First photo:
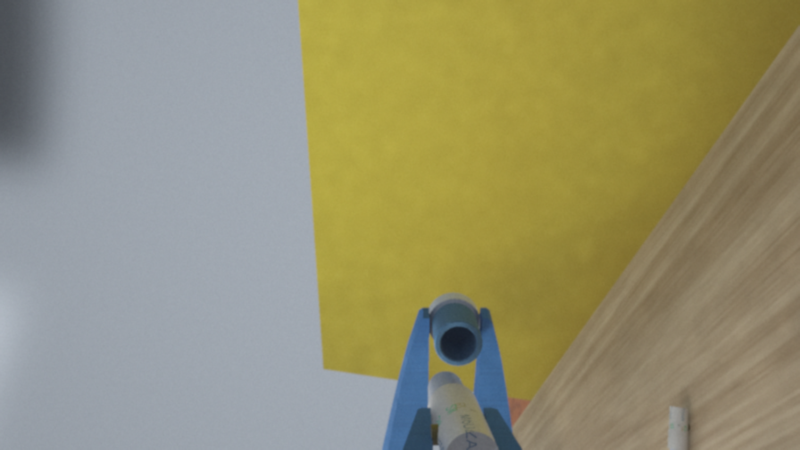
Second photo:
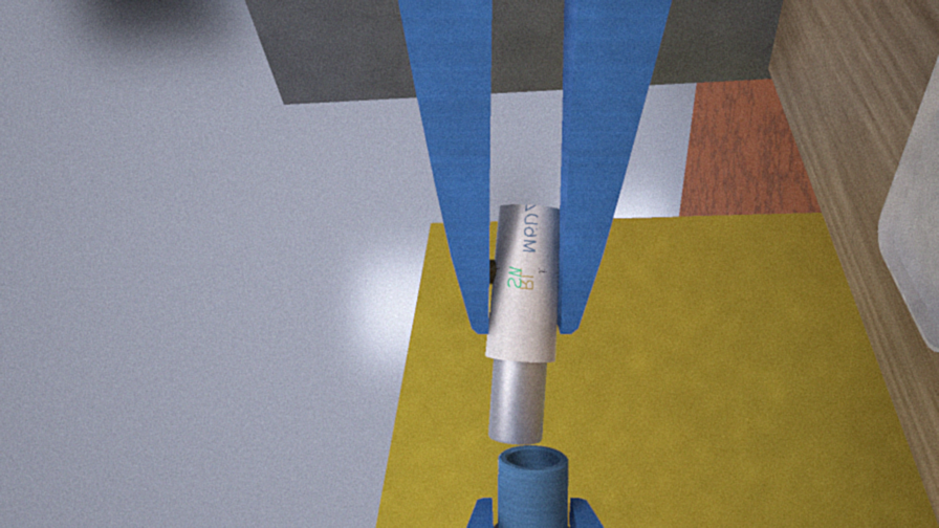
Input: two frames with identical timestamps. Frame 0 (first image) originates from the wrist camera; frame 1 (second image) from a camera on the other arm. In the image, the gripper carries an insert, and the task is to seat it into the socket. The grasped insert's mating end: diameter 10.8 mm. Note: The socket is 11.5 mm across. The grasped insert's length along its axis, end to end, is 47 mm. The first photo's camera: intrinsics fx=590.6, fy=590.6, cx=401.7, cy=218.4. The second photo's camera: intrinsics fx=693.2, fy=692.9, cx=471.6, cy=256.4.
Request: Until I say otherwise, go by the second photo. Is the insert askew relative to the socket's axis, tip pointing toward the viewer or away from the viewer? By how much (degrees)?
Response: toward, 7.9°

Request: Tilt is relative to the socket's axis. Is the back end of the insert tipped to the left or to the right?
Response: right

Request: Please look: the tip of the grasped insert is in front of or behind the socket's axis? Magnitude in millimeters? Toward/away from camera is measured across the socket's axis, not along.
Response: in front, 11 mm
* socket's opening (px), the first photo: [458, 343]
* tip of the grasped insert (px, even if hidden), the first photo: [445, 387]
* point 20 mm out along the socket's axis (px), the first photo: [464, 372]
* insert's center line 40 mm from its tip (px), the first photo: [467, 445]
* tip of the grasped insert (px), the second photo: [515, 438]
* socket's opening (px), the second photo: [533, 457]
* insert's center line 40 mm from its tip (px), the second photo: [528, 240]
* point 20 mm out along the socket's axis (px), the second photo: [533, 367]
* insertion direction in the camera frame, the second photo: [0.00, 1.00, 0.09]
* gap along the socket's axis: 8 mm
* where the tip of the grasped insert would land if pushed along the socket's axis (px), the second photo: [514, 477]
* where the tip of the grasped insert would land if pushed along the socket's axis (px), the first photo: [443, 375]

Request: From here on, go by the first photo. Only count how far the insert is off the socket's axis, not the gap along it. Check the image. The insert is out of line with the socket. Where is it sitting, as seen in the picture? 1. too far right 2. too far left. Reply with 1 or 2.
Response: 2

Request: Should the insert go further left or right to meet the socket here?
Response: right
